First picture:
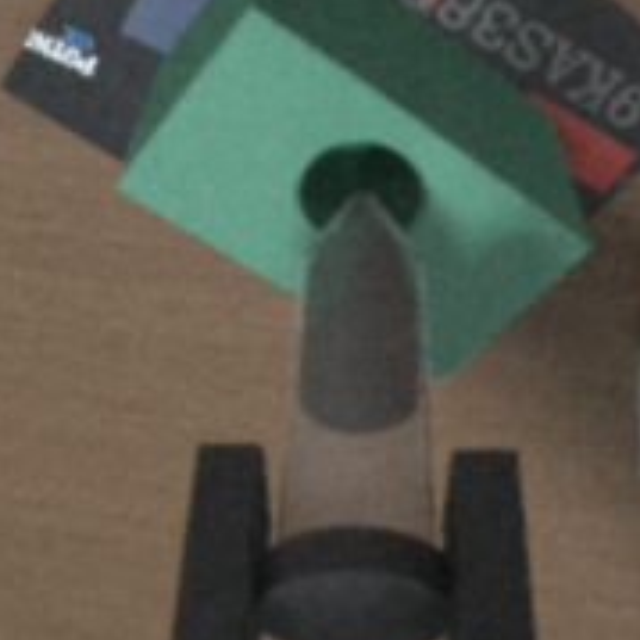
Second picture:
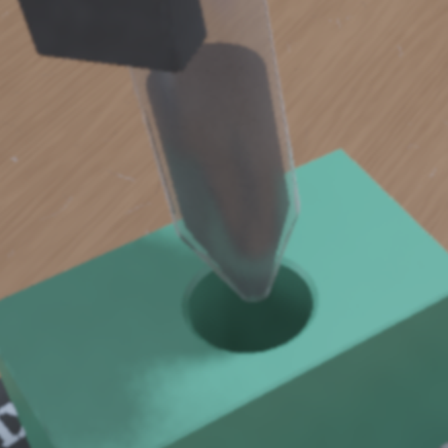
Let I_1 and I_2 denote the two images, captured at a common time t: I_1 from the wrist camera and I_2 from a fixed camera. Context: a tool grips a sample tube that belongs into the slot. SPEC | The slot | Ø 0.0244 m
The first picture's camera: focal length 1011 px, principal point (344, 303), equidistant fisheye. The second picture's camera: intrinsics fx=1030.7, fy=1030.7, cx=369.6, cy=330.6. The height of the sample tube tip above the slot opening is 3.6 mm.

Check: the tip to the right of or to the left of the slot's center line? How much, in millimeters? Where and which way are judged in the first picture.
0 mm

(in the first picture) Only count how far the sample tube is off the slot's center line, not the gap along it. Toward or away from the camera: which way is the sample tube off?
Toward the camera

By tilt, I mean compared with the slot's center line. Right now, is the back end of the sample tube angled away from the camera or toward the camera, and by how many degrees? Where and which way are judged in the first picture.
Away from the camera, 6 degrees
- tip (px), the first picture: (362, 203)
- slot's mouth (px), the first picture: (361, 198)
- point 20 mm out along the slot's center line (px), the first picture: (361, 259)
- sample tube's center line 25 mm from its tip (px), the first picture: (360, 294)
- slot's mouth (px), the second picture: (250, 300)
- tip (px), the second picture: (254, 291)
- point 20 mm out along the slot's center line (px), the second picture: (242, 227)
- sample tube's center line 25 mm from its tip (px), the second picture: (232, 190)
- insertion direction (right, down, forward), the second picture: [-0.02, 0.64, 0.77]
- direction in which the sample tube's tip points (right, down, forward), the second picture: [0.07, 0.67, 0.74]
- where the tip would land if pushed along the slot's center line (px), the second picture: (256, 303)
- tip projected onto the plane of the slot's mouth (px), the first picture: (362, 193)

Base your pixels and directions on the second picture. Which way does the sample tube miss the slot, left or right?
right

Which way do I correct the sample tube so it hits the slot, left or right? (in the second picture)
left
